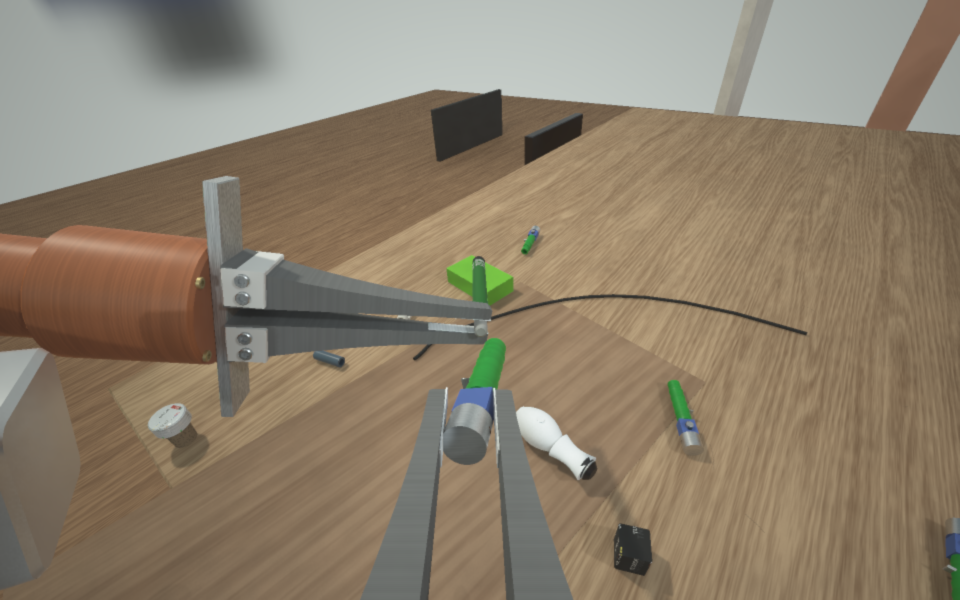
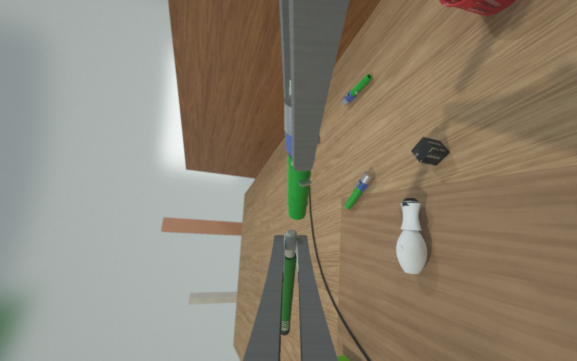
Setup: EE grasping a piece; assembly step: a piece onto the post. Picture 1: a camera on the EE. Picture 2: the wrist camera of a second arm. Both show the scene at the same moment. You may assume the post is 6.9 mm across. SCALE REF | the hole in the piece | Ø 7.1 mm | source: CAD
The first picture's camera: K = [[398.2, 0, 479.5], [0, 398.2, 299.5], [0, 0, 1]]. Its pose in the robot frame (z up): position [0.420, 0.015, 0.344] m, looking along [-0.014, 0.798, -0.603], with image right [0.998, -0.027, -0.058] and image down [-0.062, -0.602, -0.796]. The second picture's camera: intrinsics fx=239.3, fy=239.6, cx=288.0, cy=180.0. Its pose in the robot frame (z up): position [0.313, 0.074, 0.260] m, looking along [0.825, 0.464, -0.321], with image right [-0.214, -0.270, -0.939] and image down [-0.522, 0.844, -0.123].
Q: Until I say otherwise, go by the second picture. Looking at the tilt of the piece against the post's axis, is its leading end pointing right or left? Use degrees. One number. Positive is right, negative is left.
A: 1

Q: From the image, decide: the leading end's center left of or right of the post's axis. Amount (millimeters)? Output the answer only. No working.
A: right, 2 mm

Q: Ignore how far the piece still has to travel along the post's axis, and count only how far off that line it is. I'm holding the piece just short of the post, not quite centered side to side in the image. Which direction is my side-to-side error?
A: Rightward.

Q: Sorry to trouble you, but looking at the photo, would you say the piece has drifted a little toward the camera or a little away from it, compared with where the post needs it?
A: away

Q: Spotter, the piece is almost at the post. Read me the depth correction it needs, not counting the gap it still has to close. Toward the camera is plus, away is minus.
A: +8 mm

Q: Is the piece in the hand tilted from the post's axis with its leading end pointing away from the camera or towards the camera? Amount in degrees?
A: away, 12°

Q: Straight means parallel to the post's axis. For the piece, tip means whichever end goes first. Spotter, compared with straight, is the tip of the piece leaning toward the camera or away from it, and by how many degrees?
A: Away from the camera, 12°
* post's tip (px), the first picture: (480, 332)
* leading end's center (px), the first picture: (495, 347)
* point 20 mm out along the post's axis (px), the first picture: (481, 352)
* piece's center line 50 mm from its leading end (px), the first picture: (476, 406)
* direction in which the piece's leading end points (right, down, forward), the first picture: [0.18, -0.34, 0.92]
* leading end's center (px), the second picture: (297, 213)
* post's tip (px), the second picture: (291, 231)
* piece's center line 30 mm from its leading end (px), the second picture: (298, 177)
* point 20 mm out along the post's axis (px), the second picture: (293, 205)
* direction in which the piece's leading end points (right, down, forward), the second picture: [-0.01, 0.73, 0.69]
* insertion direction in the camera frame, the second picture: [-0.05, 0.85, 0.53]
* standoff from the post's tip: 9 mm
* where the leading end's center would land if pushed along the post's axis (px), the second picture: (296, 223)
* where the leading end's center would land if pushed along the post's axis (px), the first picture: (494, 339)

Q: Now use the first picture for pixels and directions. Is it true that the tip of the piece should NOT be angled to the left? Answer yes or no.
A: no

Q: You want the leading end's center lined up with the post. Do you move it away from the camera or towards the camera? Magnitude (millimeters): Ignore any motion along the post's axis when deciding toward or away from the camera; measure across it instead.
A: towards, 5 mm

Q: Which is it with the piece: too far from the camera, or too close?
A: Too far from the camera, 5 mm.

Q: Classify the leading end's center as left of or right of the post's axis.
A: right

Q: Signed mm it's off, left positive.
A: -7 mm
